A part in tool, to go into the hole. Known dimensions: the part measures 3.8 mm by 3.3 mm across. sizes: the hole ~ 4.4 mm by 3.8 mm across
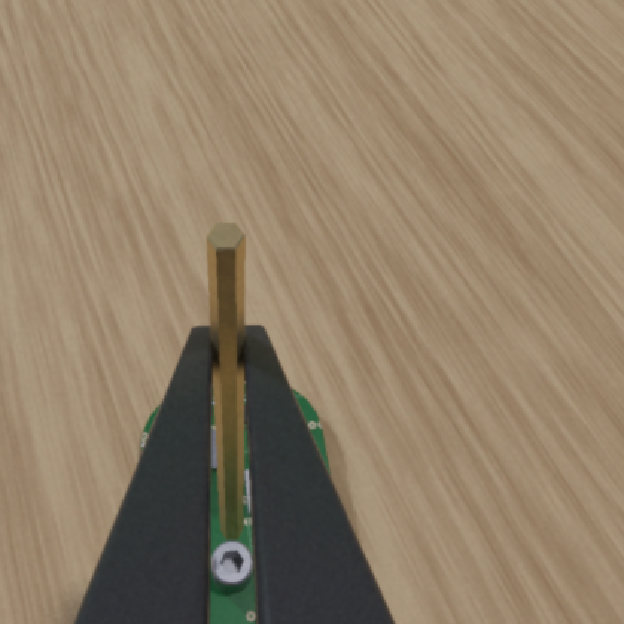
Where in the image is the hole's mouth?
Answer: (232, 561)
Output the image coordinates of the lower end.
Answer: (231, 529)
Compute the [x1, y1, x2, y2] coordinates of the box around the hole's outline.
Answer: [220, 549, 243, 574]
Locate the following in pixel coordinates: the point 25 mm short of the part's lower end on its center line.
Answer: (230, 468)
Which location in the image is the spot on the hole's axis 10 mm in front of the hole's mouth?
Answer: (231, 543)
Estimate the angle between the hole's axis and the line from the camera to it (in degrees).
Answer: 16
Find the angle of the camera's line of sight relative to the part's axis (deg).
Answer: 19
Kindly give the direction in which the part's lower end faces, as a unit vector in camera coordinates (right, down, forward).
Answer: [0.00, 0.71, 0.71]
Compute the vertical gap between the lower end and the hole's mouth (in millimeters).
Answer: 15.5
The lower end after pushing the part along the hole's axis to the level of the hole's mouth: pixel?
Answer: (232, 558)
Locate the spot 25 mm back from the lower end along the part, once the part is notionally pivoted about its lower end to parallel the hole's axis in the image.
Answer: (231, 471)
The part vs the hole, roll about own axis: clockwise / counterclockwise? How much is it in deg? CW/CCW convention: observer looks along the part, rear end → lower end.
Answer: 5° clockwise
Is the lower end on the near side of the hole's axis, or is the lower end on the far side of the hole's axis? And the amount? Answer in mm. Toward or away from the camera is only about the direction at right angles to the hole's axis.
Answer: 0.5 mm to the far side
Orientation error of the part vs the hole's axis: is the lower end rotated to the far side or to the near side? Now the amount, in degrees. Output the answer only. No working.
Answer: 1° to the near side
